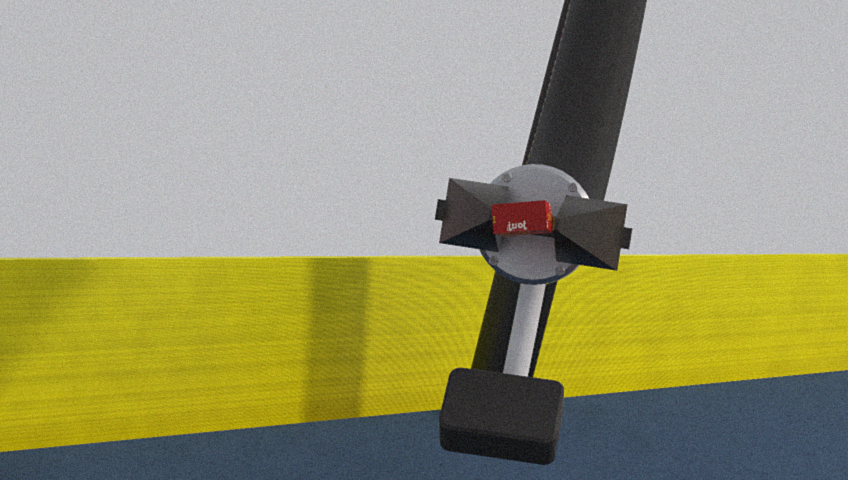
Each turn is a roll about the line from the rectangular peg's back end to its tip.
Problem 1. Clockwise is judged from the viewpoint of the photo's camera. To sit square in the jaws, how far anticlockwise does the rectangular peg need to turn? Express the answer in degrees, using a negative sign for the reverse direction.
-13
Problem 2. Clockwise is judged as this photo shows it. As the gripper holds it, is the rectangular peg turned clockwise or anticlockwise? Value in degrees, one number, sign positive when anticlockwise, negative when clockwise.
13
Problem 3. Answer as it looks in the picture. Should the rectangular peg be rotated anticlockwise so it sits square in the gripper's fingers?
No
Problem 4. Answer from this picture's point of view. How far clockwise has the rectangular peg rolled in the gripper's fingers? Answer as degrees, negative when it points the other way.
-13
